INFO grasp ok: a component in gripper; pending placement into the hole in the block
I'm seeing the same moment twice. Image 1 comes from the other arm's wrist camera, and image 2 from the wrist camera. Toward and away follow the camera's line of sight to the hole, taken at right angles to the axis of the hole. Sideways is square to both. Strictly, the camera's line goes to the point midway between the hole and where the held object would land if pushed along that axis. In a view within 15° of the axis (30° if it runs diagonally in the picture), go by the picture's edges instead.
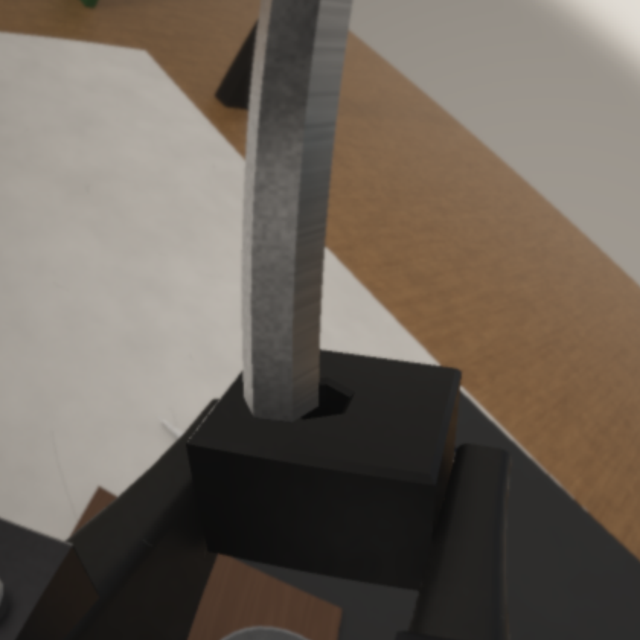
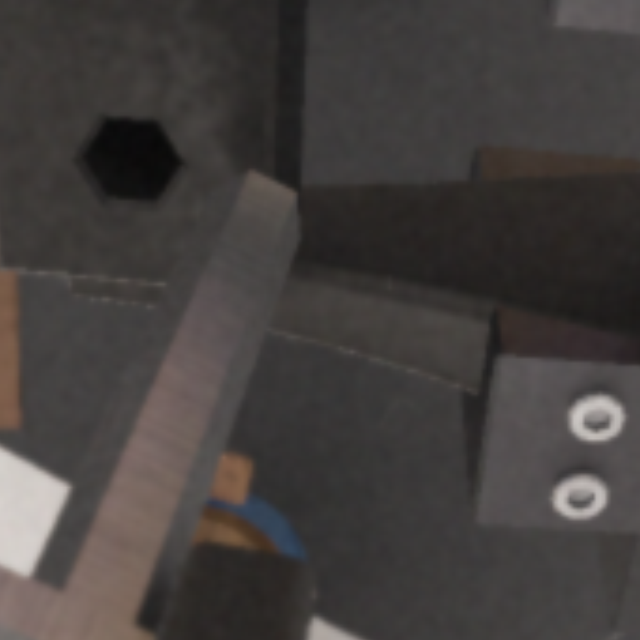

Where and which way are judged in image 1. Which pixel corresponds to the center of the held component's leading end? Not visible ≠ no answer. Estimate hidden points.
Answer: (280, 405)
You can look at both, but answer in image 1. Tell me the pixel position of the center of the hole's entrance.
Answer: (316, 397)
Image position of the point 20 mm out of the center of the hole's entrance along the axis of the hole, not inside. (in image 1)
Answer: (316, 220)
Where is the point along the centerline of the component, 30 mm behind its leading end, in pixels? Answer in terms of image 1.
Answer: (297, 64)
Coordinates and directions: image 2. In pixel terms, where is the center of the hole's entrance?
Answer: (129, 164)
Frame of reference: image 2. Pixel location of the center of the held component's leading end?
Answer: (256, 212)
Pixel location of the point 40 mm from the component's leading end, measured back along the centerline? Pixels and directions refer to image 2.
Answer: (110, 566)
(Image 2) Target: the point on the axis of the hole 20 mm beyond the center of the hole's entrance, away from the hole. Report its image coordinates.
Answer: (57, 305)
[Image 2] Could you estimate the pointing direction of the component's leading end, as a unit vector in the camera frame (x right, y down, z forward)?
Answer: [0.09, -0.55, 0.83]
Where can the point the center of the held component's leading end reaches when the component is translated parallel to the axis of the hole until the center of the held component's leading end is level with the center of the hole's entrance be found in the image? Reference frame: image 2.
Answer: (269, 176)
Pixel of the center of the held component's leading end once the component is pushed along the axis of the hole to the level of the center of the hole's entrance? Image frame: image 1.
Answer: (284, 454)
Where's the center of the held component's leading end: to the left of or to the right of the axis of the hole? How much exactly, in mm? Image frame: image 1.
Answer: Left, 3.6 mm
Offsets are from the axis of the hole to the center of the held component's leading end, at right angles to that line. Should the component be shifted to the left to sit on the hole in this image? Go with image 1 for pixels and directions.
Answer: No
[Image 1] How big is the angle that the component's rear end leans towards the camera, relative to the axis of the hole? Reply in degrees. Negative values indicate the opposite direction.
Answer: -1
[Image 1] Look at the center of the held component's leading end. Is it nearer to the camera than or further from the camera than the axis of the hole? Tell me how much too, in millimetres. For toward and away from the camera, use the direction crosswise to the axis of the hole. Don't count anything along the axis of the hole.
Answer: Nearer, 10.1 mm
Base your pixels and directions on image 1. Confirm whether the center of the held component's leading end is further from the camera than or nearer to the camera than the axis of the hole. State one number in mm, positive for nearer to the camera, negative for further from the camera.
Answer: 10.1
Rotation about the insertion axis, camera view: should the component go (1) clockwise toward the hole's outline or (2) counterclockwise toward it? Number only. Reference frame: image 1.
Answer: 2
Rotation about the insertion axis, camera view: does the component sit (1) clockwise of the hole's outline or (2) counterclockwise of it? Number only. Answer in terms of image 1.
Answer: 1
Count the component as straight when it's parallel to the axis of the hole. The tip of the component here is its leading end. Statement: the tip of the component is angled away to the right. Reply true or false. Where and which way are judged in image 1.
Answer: false
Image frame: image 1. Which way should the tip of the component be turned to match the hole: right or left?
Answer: Right
